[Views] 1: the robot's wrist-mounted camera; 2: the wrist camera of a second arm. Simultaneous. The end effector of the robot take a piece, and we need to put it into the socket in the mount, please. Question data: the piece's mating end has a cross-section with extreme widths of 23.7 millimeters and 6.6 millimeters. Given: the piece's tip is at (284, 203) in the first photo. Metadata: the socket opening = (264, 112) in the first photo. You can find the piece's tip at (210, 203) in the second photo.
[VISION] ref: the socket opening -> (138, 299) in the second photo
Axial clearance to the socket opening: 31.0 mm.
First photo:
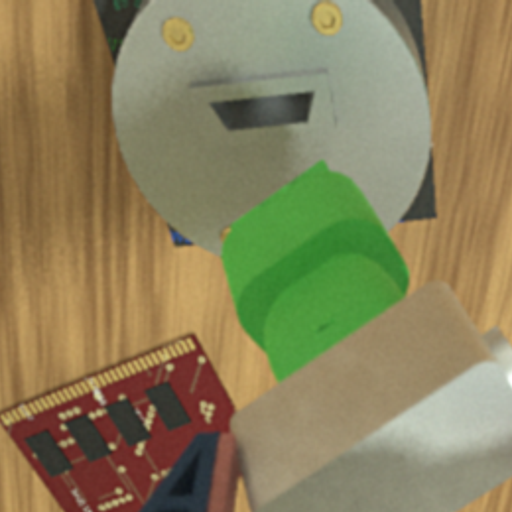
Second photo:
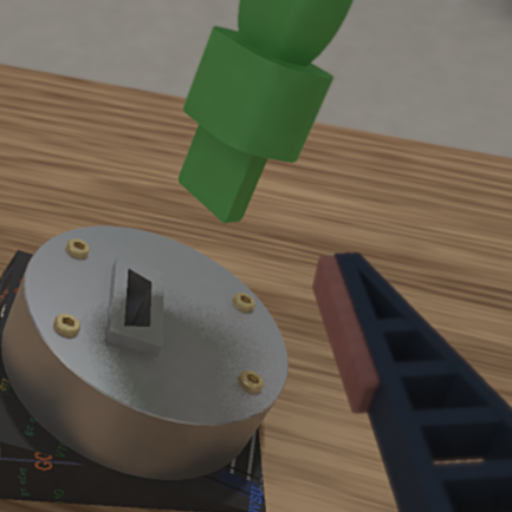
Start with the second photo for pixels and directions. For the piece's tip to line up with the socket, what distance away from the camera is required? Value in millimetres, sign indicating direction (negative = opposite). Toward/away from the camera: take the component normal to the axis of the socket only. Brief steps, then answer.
The second photo: leading end at (210, 203), socket at (138, 299)
The first photo: leading end at (284, 203), socket at (264, 112)
Let g be the gap along the axis, d the offset away from the second photo's camera, and s the offset to the right in the second photo
s ≈ 5.2 mm
In the second photo it looks 28.3 mm out along the axis: 0.81 g + 0.59 d - 0.01 s = 28.3
In the first photo it looks 6.0 mm across the axis (right is positive): 1.0 d + 0.06 s = 6.0
Solving: g = 30.9 mm, d = 5.7 mm
Answer: -5.7

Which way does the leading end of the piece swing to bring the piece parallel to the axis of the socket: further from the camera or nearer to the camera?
Further

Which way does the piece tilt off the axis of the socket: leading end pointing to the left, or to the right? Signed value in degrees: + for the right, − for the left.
+5

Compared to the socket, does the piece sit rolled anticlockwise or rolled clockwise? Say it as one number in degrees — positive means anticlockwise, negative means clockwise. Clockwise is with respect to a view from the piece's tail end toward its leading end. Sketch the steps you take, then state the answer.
Across its leading end, its midline runs from (200, 202) to (220, 205)
Matched to the socket, that would run from (198, 199) to (222, 207)
So it's rolled about 24° anticlockwise
Answer: +24

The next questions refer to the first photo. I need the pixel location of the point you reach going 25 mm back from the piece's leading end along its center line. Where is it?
(310, 261)

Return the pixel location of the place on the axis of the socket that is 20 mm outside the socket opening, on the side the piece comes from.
(260, 151)

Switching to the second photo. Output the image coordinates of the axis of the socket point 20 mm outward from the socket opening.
(168, 240)

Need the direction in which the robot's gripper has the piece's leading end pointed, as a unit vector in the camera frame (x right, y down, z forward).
[-0.31, 0.84, 0.43]

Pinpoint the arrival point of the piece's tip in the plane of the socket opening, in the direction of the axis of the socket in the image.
(162, 297)

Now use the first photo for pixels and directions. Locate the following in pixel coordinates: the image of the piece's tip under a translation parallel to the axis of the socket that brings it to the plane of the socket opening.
(288, 138)

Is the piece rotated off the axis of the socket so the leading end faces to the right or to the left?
Left

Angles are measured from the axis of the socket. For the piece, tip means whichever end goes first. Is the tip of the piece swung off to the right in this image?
No.
